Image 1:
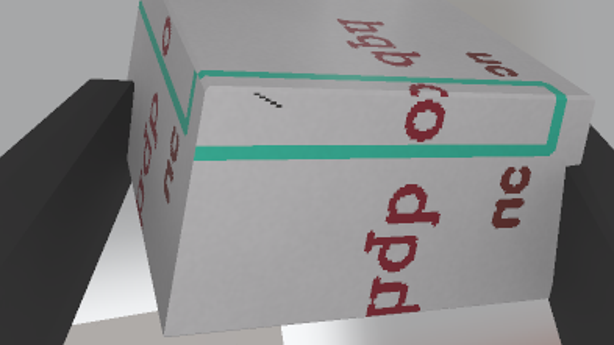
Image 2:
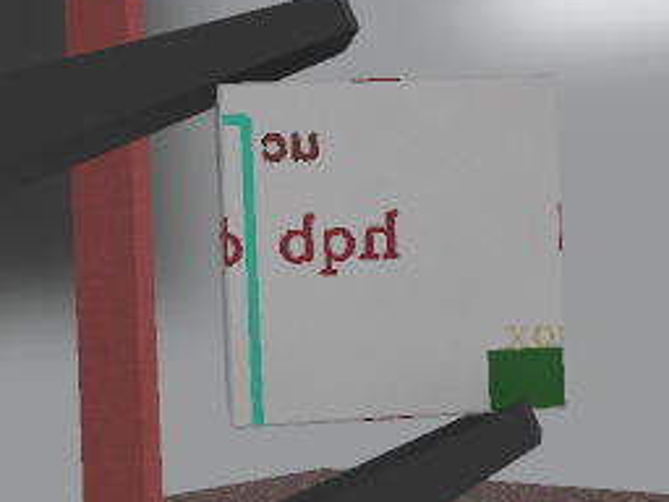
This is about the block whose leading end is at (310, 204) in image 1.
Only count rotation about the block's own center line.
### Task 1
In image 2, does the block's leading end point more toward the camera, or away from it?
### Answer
Toward
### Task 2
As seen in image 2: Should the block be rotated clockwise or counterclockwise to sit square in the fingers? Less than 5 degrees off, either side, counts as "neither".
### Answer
Counterclockwise
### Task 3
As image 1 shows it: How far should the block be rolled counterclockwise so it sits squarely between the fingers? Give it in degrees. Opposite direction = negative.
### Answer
-21
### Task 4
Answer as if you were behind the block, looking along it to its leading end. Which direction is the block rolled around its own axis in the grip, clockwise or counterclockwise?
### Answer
Counterclockwise
